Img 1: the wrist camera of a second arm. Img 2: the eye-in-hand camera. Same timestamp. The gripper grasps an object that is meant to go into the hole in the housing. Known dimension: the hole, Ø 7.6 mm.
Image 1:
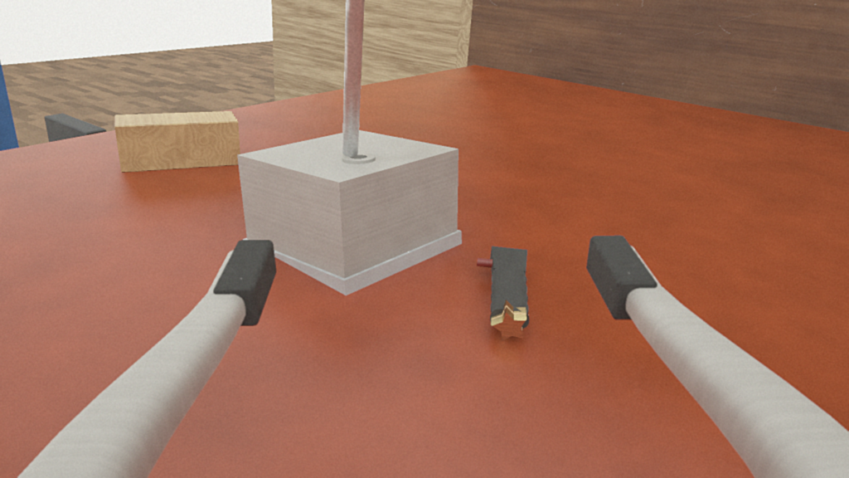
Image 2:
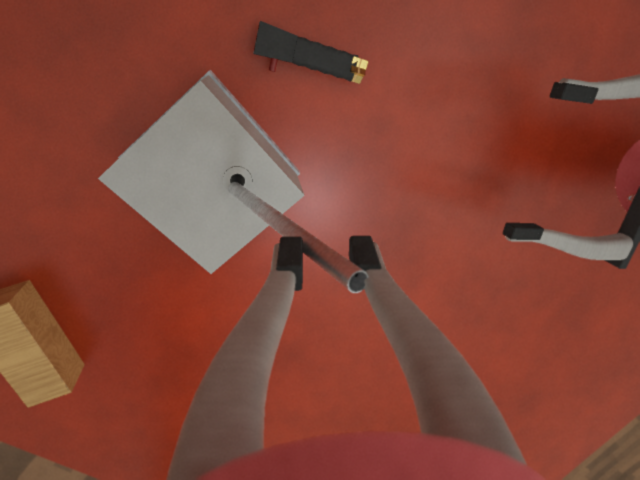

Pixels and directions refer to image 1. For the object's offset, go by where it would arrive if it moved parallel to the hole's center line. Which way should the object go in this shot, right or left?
It should go right.
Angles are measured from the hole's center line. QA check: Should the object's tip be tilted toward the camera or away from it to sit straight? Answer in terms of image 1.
The tip should be tilted 19° toward the camera.
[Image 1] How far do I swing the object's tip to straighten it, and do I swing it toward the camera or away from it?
19°, toward the camera
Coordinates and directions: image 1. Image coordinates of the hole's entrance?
[358, 156]
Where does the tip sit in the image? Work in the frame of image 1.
[350, 152]
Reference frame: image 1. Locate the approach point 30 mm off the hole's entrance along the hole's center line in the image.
[355, 86]
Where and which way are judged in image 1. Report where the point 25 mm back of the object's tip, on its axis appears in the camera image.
[351, 100]
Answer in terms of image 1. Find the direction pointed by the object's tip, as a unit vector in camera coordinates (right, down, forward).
[-0.10, 0.76, 0.64]
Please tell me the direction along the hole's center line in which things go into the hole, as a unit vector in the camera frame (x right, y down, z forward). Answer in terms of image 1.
[0.00, 0.93, 0.37]
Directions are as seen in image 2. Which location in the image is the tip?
[234, 188]
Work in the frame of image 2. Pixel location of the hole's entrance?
[237, 180]
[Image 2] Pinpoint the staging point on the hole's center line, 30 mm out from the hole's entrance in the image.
[235, 200]
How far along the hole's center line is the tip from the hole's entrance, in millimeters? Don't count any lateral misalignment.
1.7 mm
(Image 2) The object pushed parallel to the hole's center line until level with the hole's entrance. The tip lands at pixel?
[235, 187]
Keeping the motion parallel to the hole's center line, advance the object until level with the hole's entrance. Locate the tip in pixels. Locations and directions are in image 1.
[350, 156]
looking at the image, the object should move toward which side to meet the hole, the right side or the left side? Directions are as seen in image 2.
the right side
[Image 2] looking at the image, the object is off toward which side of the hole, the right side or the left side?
the left side
